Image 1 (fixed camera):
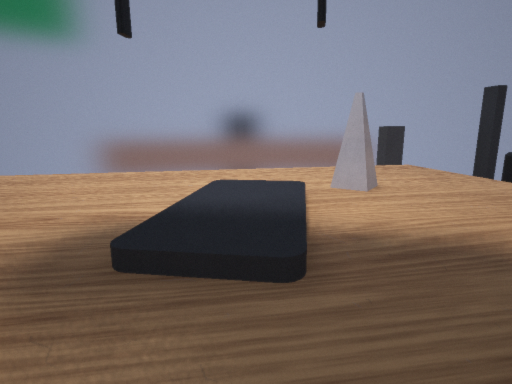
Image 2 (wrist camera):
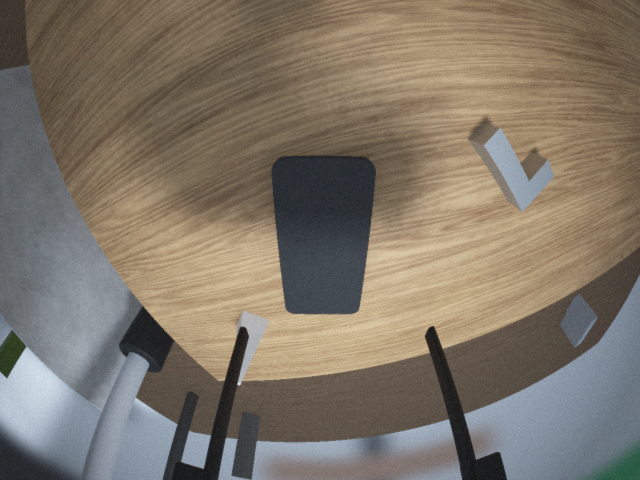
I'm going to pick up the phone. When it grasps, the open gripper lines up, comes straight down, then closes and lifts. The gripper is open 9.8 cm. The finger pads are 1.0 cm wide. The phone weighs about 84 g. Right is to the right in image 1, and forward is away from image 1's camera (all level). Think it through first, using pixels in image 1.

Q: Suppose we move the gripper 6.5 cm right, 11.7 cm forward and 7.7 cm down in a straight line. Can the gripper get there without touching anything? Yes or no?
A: Path of the gripper's tip: (218, 30) to (307, 159)
Height above the table: 10.0 cm to 2.3 cm
After 12.4 cm, a finger hits the plastic pyramid at (359, 143).
Answer: No
